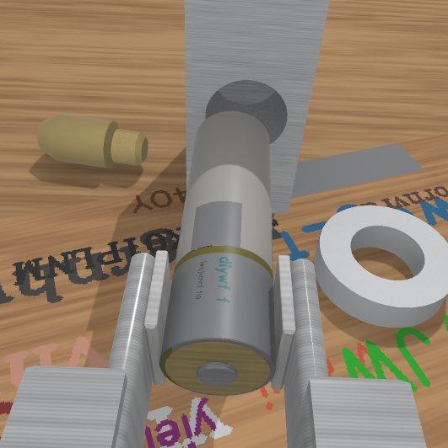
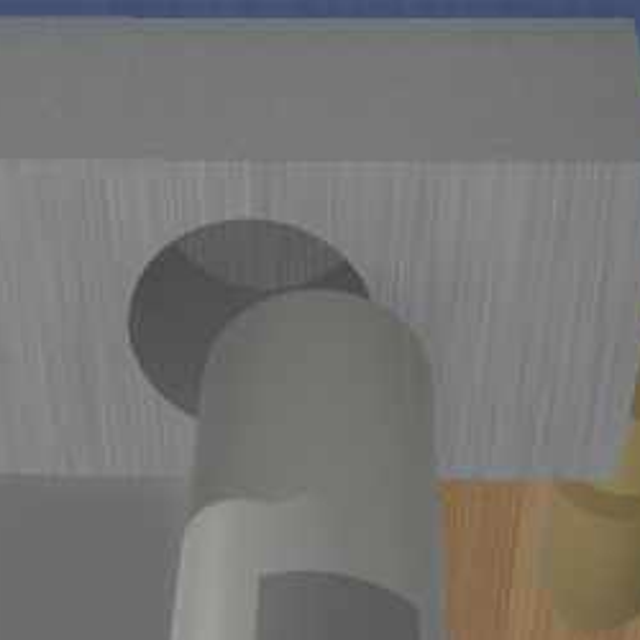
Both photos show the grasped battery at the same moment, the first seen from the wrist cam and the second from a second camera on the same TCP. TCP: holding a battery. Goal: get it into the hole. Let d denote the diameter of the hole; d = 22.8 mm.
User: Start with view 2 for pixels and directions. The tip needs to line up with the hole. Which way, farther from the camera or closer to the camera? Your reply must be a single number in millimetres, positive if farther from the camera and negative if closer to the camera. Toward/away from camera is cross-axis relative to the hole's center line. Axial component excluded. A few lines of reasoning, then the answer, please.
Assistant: View 2: tip at (318, 387), hole at (252, 332)
View 1: tip at (232, 142), hole at (246, 117)
Let g be the gap along the axis, d the offset away from view 2's camera, and s the offset to the right in view 2
s ≈ 6.3 mm
In view 2 it looks 4.3 mm out along the axis: 0.55 g + 0.83 d - 0.03 s = 4.3
In view 1 it looks -3.8 mm across the axis (right is positive): -0.99 d - 0.13 s = -3.8
Solving: g = 3.6 mm, d = 3.0 mm
Answer: -3.0
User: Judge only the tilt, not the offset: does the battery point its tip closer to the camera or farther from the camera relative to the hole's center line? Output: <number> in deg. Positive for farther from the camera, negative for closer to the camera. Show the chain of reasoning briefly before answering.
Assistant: If it were straight, the battery would be seen about 35° from end-on
It's seen about 36° from end-on
Its rear end leans 36 - 35 = 1° farther from the camera, so its tip points closer to the camera
Answer: -1
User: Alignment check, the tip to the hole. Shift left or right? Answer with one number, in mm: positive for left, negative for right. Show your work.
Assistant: Tip at (318, 387), hole at (252, 332)
Gap along the axis ≈ 3.6 mm
Pushed straight in, it lands at (318, 364)
Its miss has a component of 68.4 px right
Scale that way ≈ 10.81 px/mm
Offset = 68.4 / 10.81 = 6.3 mm
Answer: +6.3
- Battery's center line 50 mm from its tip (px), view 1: (223, 283)
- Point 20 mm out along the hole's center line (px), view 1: (245, 162)
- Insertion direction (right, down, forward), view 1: [0.04, -0.71, 0.70]
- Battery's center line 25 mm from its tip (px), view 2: (311, 573)
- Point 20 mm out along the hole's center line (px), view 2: (240, 468)
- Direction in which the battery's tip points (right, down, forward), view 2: [0.03, -0.73, 0.69]
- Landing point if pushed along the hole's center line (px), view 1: (232, 135)
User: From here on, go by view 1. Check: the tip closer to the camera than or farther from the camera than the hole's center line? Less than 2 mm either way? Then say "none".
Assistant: Farther
